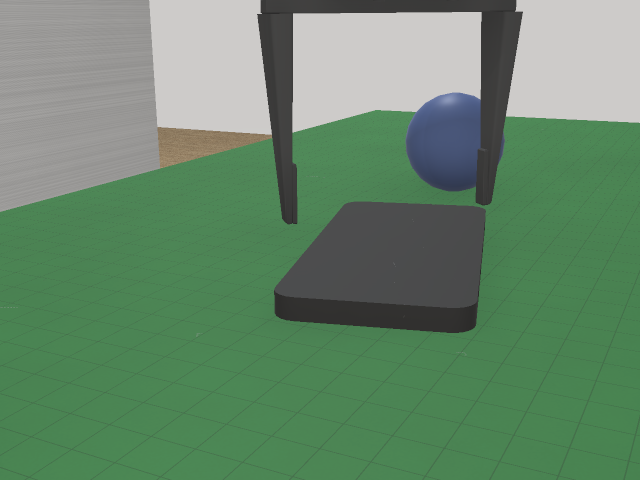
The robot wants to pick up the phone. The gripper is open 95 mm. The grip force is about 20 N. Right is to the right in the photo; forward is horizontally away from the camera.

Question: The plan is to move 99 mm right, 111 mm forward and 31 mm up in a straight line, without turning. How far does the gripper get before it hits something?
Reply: About 98 mm
